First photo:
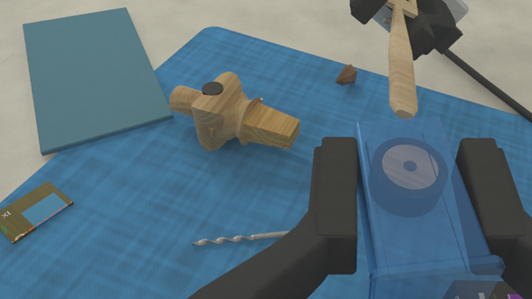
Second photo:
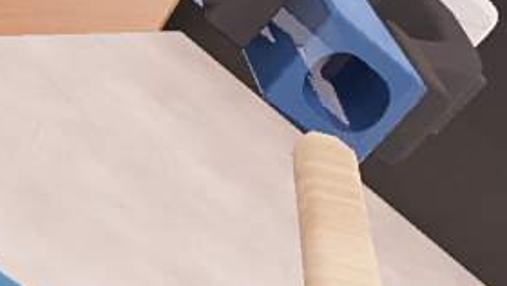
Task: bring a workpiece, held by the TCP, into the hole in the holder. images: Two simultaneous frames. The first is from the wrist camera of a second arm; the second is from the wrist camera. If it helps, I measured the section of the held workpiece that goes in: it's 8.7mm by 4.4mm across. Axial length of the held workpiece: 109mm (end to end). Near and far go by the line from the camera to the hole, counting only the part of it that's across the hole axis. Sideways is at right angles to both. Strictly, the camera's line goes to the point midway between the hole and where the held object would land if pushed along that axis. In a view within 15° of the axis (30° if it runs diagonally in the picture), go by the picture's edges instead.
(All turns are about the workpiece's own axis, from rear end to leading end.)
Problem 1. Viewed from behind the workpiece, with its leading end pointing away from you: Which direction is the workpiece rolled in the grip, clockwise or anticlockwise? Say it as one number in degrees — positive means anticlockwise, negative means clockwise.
-15
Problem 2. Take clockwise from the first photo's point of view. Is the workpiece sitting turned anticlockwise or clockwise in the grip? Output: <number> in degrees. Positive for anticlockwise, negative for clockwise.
15
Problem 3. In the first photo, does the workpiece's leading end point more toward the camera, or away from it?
Toward
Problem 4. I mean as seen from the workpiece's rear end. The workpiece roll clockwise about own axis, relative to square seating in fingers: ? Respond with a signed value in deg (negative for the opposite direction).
15
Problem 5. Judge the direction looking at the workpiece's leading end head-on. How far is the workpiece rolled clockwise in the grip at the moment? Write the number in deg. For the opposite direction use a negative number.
-15
